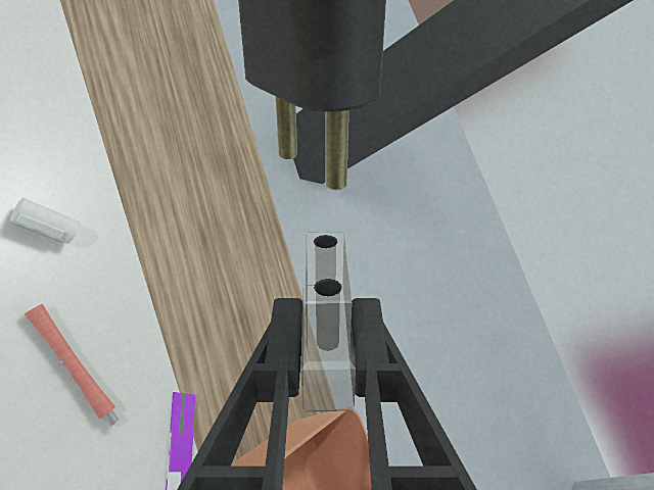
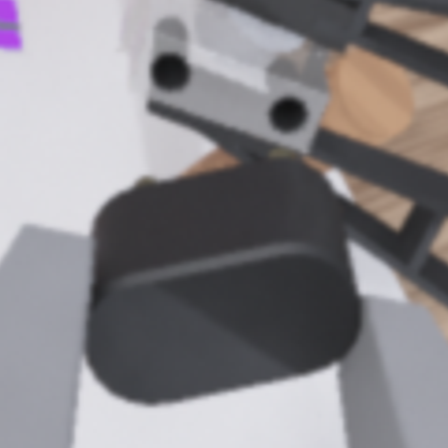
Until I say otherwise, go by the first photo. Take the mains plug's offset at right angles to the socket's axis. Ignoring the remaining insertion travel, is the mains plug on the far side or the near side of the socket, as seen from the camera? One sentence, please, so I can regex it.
It is on the far side.
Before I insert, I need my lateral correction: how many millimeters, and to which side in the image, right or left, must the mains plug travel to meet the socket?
3.5 mm, right
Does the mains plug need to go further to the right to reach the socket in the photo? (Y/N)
Y
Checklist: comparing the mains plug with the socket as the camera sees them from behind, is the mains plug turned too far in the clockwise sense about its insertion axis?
No
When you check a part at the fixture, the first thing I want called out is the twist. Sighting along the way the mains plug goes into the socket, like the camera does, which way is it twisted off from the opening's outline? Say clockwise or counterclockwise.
counterclockwise
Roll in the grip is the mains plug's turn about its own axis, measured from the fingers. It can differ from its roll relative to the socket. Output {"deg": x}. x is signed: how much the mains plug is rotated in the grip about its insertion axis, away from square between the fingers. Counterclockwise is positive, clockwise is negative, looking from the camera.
{"deg": 26}
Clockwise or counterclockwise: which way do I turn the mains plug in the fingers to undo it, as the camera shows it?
clockwise
